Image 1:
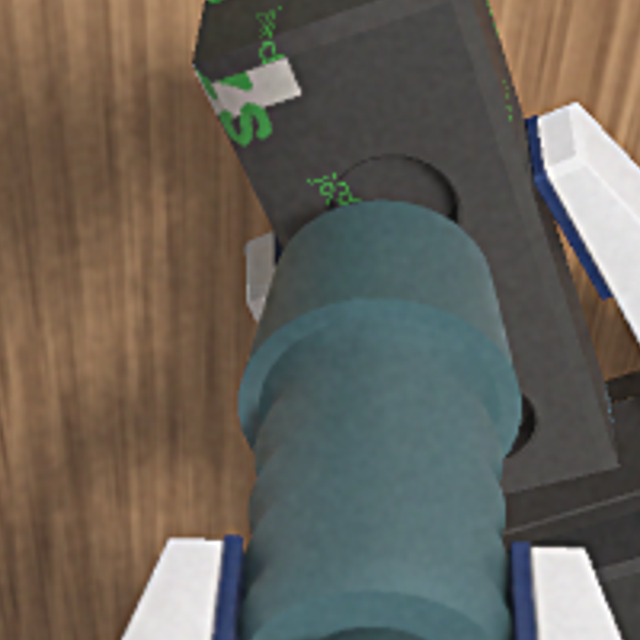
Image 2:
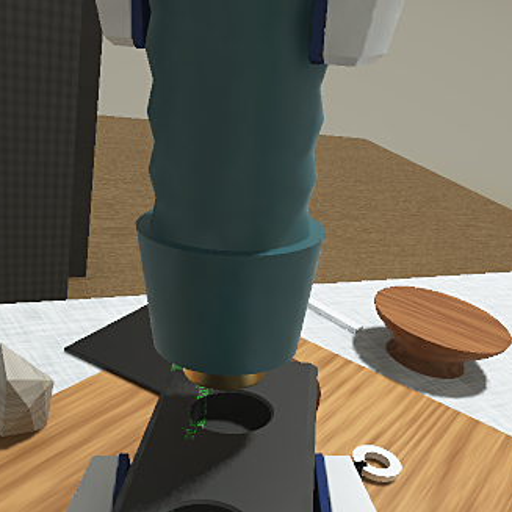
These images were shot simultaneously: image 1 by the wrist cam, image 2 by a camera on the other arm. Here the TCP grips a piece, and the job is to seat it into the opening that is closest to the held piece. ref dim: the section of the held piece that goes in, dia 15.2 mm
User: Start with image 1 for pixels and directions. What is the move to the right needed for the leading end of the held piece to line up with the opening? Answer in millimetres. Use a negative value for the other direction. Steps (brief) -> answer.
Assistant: Leading end at (383, 266), opening at (393, 216)
Gap along the axis ≈ 8.3 mm
Pushed straight in, it lands at (384, 224)
Its miss has a component of 9.0 px to the left
Scale that way ≈ 8.31 px/mm
Offset = 9.0 / 8.31 = 1.1 mm
Answer: 1.1
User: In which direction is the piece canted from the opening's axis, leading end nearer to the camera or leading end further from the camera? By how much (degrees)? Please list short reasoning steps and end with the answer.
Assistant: Leading end at (383, 266)
50 mm back along its center line: (375, 592)
If it were straight, that would be at (373, 595)
The difference has a component of 2.4 px nearer to the camera
At about 6.83 px/mm, that's 2.4 / 6.83 = 0.4 mm
Its back end leans asin(0.4 / 50) = 0° that way
Answer: 0 deg
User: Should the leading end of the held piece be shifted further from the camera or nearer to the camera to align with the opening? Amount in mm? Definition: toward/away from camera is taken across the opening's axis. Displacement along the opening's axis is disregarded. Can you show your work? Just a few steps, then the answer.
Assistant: Image 1: leading end at (383, 266), opening at (393, 216)
Image 2: leading end at (224, 371), opening at (230, 410)
Let g be the gap along the axis, d the offset away from image 1's camera, and s the offset to the right in image 1
s ≈ -1.1 mm
In image 1 it looks 5.6 mm out along the axis: 0.57 g + 0.82 d = 5.6
In image 2 it looks 6.9 mm out along the axis: 0.86 g - 0.45 d - 0.23 s = 6.9
Solving: g = 8.3 mm, d = 1.1 mm
Answer: Nearer, 1.1 mm
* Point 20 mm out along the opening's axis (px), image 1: (391, 324)
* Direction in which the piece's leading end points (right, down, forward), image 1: [0.02, -0.79, 0.62]
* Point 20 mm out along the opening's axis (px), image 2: (235, 308)
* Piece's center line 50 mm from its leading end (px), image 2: (238, 34)
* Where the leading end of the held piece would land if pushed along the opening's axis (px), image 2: (222, 410)
